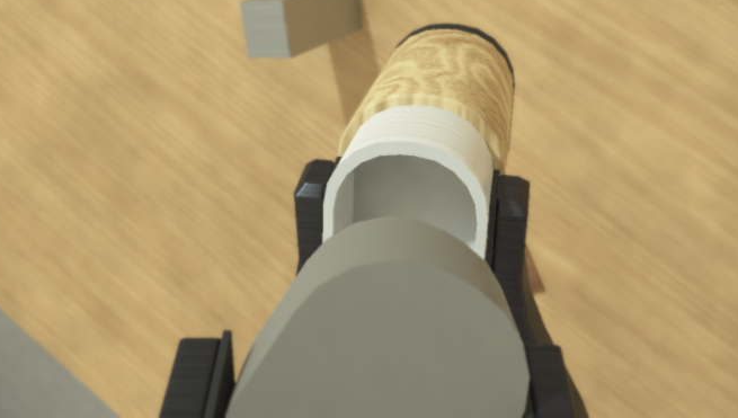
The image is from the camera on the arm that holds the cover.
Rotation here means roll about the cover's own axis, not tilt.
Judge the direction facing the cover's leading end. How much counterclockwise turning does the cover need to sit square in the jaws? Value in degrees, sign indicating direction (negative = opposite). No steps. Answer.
-31
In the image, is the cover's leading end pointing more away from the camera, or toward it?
away
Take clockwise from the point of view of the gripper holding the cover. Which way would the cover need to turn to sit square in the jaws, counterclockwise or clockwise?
counterclockwise
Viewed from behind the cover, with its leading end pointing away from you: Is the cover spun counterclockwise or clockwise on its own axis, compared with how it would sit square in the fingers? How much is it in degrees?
31° clockwise
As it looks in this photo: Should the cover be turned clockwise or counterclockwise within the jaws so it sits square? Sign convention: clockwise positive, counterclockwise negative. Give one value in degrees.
-31
